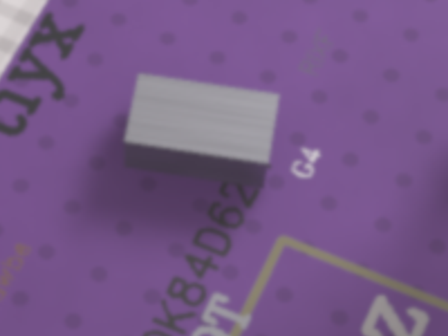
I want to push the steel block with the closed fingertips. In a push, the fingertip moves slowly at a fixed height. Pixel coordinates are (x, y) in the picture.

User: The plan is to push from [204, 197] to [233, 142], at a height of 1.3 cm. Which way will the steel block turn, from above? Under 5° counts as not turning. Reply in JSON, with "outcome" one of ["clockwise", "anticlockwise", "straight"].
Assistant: {"outcome": "anticlockwise"}
